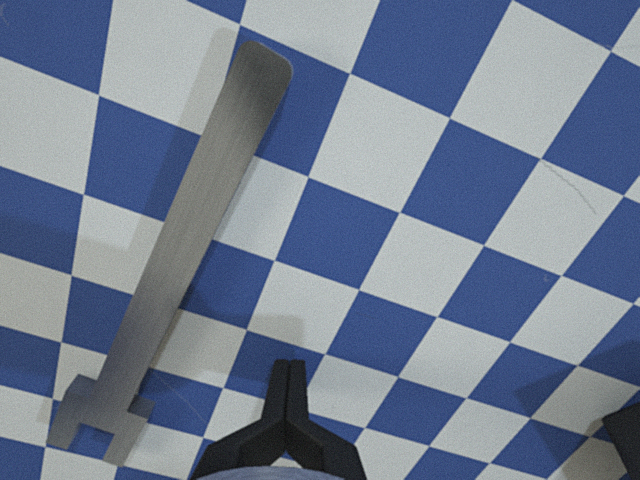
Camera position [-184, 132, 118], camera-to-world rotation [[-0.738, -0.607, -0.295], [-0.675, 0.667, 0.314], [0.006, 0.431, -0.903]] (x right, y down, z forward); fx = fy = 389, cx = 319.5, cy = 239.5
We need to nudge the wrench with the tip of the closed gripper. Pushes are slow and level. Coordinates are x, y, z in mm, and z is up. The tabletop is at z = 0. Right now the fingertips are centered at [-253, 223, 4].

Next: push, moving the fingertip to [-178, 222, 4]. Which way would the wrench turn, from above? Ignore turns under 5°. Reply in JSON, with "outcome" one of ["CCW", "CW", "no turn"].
{"outcome": "CCW"}
